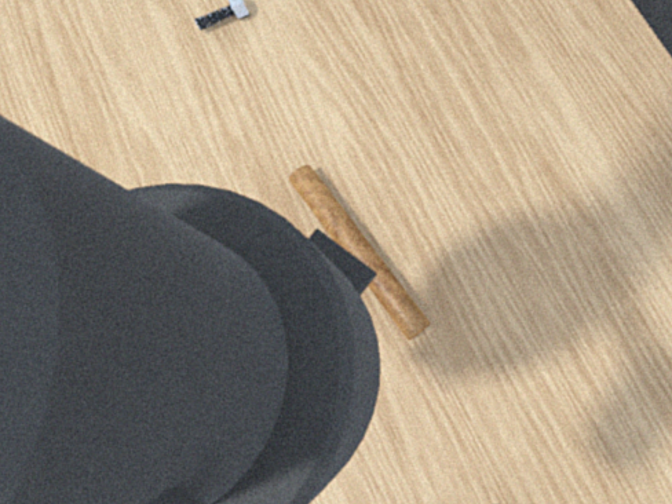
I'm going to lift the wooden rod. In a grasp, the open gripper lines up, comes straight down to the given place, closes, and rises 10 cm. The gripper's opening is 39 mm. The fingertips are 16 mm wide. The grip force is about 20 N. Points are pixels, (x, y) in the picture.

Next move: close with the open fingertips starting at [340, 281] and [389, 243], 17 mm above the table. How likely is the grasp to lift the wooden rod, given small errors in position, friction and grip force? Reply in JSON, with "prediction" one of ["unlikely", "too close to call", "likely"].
{"prediction": "unlikely"}
